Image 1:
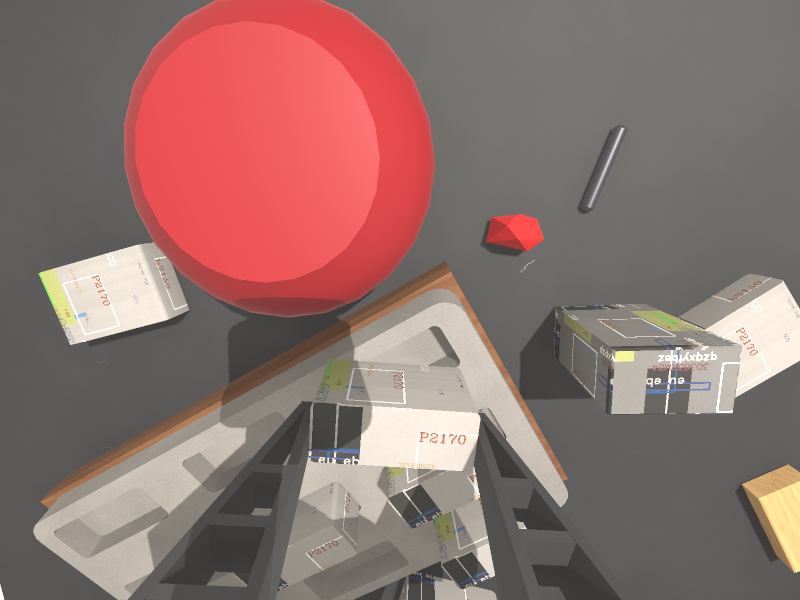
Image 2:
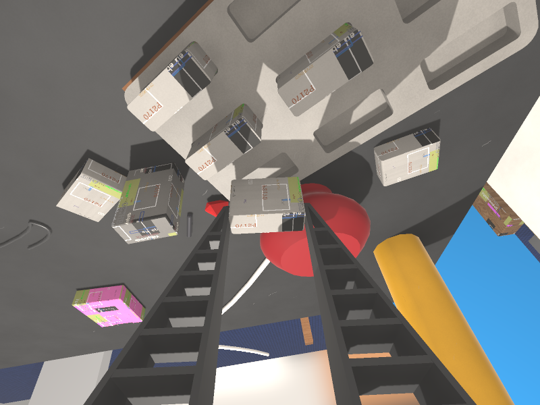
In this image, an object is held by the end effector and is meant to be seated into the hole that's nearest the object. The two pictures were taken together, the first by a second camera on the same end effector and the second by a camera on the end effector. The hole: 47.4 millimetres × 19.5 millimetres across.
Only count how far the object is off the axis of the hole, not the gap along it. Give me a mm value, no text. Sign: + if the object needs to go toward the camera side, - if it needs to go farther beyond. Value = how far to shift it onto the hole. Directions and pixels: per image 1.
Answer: -1.0
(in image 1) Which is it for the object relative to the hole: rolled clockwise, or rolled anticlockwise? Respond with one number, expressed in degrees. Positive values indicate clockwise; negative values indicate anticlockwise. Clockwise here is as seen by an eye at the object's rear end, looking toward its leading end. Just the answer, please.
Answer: 35
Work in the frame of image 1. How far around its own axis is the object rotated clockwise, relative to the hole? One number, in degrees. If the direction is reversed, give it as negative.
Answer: 35
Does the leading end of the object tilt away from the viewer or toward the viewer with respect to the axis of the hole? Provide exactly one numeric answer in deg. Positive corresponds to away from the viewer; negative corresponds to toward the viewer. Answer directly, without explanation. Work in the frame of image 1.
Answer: 9
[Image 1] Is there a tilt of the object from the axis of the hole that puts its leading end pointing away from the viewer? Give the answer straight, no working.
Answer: Yes
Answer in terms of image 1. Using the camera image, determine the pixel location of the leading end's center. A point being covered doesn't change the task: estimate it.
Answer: [393, 387]
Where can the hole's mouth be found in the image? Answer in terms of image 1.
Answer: [393, 374]
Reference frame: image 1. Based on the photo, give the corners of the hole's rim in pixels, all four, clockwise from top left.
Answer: [325, 384], [437, 323], [462, 364], [353, 420]
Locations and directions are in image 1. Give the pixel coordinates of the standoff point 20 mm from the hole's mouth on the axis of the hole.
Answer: [395, 407]
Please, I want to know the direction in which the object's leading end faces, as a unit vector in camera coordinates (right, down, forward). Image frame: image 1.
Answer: [-0.02, -0.23, 0.97]
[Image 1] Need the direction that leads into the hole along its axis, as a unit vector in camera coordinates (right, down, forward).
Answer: [-0.05, -0.37, 0.93]
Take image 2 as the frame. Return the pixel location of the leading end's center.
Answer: [265, 187]
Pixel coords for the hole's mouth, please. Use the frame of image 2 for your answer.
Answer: [264, 178]
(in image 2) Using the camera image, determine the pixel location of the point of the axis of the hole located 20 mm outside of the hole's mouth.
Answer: [264, 195]
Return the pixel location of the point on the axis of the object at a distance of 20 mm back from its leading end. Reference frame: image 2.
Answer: [266, 209]
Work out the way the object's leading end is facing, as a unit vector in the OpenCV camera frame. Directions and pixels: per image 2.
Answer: [-0.04, -0.73, 0.68]
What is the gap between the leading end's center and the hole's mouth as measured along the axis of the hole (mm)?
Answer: 10.2
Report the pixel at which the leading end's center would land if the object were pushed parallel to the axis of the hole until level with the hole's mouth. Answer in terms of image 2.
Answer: [265, 179]
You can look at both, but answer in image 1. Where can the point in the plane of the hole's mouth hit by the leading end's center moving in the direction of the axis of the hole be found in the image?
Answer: [392, 371]
